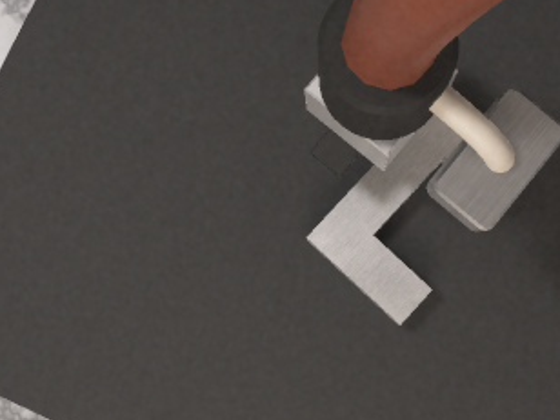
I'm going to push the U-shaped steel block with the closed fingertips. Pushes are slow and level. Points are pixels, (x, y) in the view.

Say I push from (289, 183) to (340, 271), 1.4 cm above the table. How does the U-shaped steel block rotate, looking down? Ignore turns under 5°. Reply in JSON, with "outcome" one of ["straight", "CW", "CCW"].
{"outcome": "CCW"}
